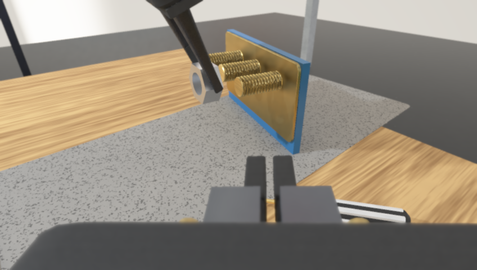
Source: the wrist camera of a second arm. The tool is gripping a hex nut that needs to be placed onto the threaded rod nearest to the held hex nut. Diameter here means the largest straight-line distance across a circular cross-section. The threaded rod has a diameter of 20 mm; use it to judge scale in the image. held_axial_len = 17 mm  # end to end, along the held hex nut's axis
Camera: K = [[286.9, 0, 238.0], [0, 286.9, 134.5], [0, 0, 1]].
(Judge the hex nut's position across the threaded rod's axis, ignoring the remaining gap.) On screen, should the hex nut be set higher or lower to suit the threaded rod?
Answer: lower

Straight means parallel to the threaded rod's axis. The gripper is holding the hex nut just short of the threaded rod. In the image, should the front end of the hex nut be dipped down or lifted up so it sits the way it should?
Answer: down

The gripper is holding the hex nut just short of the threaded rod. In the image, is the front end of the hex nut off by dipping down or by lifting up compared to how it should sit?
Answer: up

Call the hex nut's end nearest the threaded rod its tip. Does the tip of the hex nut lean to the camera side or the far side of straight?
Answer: It leans to the far side, by 6°.

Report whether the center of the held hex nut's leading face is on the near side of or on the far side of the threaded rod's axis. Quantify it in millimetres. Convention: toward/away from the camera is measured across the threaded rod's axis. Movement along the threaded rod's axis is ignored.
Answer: Hard to tell from this view: probably between 8.0 mm to the near side and 2.0 mm to the far side. A closer look or another angle would help.
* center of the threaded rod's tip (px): [238, 87]
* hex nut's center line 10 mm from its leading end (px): [204, 82]
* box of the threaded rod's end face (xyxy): [234, 77, 242, 96]
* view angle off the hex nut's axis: 66 degrees
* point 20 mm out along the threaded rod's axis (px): [218, 90]
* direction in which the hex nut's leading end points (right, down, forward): [0.86, -0.27, 0.44]
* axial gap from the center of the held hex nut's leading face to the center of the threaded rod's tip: 22.7 mm
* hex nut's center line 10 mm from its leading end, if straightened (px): [203, 82]
